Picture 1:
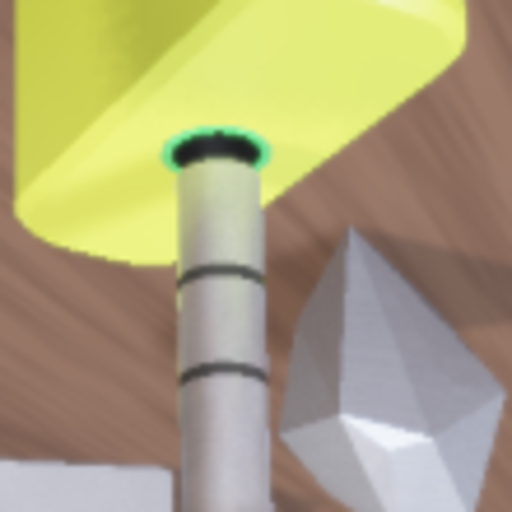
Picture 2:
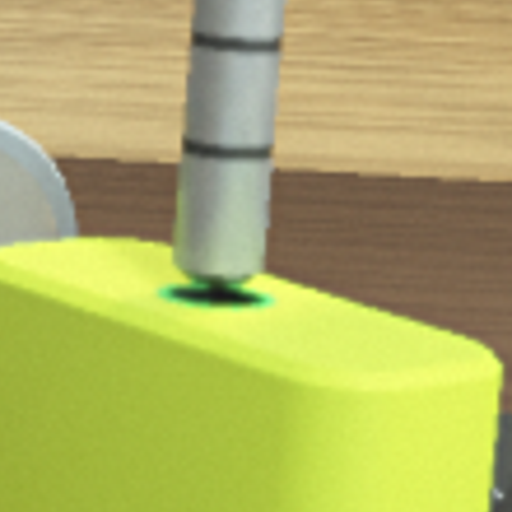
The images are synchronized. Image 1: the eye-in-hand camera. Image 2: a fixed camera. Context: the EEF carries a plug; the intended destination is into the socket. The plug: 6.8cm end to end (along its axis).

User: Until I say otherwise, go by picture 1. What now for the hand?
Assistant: It's lined up and straight, so push it straight in.

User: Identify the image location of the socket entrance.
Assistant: [216, 154]

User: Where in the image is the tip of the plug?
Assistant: [217, 169]

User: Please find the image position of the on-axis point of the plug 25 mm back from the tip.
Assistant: [226, 490]

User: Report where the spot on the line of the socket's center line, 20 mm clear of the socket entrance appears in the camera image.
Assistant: [222, 407]

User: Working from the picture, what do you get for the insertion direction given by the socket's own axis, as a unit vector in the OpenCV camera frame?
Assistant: [-0.02, -0.97, 0.22]

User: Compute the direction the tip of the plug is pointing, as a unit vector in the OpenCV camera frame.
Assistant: [-0.03, -0.97, 0.22]

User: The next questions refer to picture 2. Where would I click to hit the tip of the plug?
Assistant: [216, 279]

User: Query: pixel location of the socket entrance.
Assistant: [216, 296]

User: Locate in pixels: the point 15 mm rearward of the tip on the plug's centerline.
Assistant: [233, 67]

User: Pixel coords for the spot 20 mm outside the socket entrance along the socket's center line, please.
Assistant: [239, 13]

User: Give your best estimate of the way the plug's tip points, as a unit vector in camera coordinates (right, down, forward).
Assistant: [-0.09, 0.99, 0.13]

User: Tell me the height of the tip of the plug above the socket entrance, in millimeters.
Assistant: 1.3 mm

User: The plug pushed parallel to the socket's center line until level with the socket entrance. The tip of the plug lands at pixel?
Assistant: [215, 296]

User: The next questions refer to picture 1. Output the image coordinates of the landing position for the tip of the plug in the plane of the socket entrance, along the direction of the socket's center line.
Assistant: [217, 154]
